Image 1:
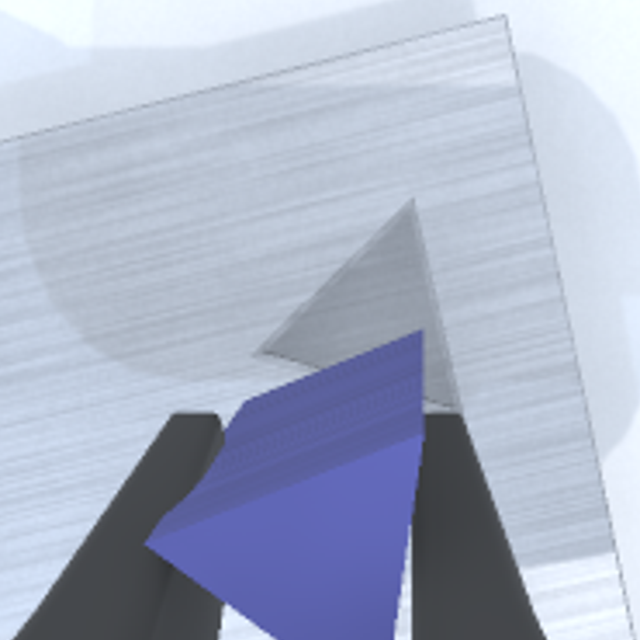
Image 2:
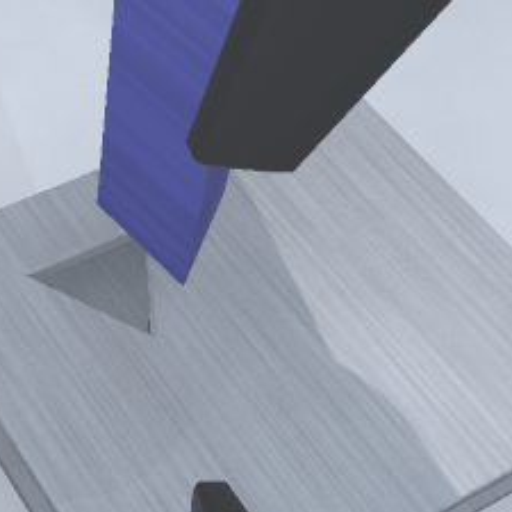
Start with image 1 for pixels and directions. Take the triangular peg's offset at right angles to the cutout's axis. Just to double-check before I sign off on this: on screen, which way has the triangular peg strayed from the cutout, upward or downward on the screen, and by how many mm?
Downward, 8.6 mm
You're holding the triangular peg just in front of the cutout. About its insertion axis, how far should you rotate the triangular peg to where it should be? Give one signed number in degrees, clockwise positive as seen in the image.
-21°
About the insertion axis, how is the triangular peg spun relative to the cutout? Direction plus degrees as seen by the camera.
CW 21°
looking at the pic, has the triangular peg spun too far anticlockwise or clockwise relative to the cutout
clockwise
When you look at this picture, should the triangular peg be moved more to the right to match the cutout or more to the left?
right
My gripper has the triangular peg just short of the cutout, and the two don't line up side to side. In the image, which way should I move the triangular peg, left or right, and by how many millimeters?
Right, 2.1 mm
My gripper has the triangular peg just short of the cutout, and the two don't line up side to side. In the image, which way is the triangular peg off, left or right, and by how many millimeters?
Left, 2.1 mm
